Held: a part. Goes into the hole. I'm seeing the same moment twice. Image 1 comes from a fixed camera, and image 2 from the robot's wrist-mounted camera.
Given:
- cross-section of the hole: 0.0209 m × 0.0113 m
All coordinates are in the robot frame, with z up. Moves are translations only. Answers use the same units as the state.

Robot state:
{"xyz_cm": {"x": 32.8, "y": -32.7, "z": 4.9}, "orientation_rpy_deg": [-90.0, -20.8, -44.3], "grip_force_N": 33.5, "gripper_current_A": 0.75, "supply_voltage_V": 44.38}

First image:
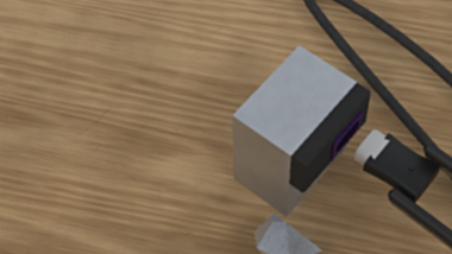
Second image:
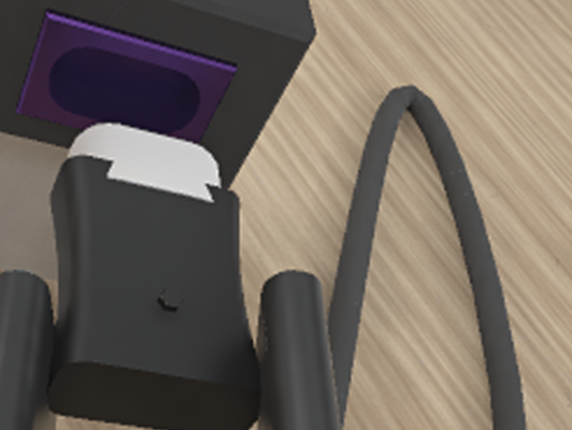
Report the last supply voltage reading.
44.38 V
